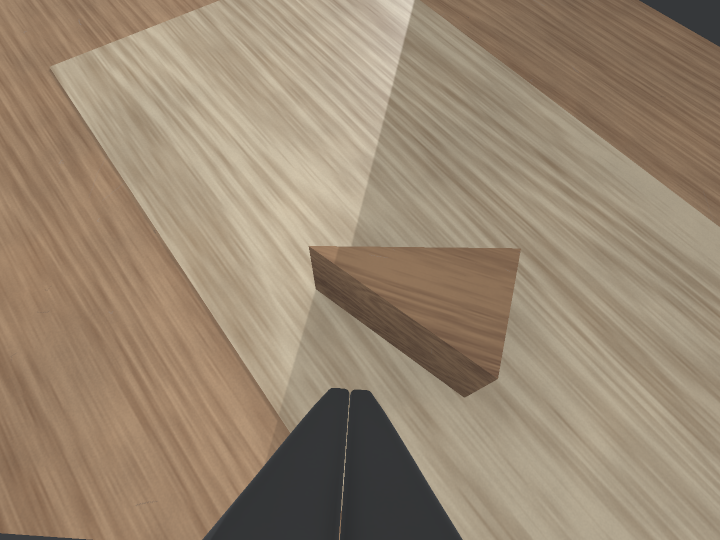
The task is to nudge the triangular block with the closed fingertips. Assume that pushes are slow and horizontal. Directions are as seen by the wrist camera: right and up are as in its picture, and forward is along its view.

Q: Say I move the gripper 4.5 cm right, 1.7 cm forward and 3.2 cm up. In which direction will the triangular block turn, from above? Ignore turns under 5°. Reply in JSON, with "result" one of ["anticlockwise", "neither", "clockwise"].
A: {"result": "anticlockwise"}
